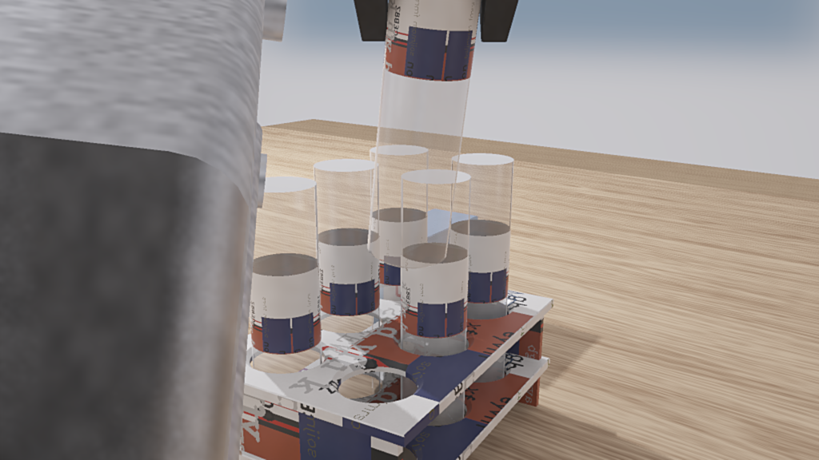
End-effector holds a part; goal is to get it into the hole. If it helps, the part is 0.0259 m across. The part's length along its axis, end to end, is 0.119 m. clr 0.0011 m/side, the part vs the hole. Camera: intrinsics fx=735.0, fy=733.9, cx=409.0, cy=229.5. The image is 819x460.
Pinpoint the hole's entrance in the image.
(377, 380)
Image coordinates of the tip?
(406, 252)
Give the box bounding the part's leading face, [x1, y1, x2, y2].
[371, 237, 441, 268]
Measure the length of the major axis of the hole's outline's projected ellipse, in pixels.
80 px
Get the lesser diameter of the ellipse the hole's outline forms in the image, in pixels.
38 px
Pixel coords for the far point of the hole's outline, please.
(378, 362)
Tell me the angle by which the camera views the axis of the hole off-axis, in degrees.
62°
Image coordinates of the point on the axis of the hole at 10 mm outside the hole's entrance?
(377, 354)
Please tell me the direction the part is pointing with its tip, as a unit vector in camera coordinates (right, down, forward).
[-0.10, 0.91, 0.40]
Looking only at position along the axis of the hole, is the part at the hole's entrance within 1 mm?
No
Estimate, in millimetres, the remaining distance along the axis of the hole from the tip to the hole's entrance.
48.6 mm
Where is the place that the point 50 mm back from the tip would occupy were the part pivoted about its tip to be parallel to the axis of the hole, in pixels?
(407, 98)
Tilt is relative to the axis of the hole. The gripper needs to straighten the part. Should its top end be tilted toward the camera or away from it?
away
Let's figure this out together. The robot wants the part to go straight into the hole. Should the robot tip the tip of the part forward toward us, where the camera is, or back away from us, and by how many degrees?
Forward toward us, 8 degrees.
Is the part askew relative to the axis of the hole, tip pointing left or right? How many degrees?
Left, 5°
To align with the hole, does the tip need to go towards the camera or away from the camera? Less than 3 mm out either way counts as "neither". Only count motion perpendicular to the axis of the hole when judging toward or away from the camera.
Away
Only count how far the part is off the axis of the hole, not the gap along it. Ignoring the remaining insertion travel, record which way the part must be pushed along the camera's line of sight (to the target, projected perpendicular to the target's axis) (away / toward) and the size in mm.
Away, 4.1 mm
